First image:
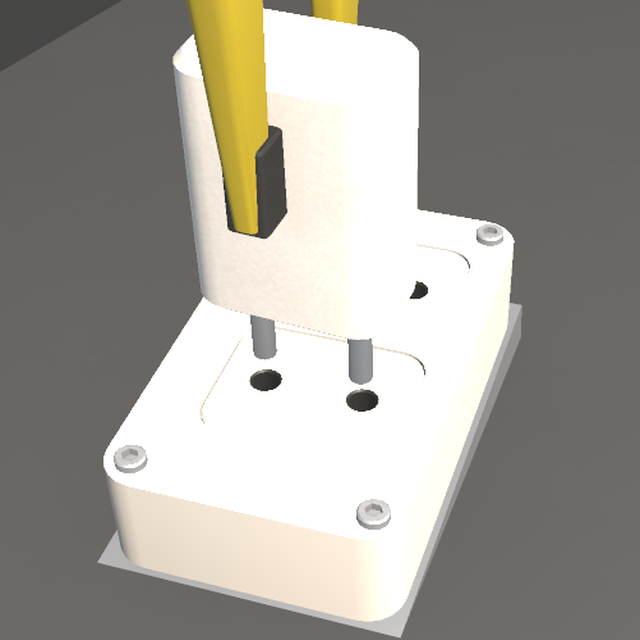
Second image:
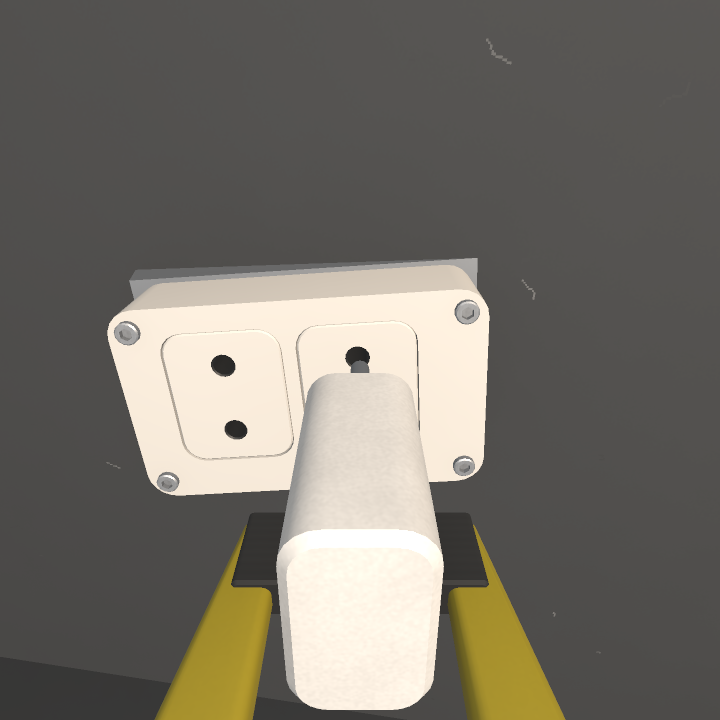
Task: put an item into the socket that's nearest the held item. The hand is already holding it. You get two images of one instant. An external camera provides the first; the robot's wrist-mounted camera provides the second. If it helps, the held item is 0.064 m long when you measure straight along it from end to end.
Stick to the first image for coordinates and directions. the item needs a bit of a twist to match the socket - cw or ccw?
ccw

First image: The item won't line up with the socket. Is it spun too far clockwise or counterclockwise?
It's spun 4° too far clockwise.

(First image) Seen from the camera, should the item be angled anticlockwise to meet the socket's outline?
Yes
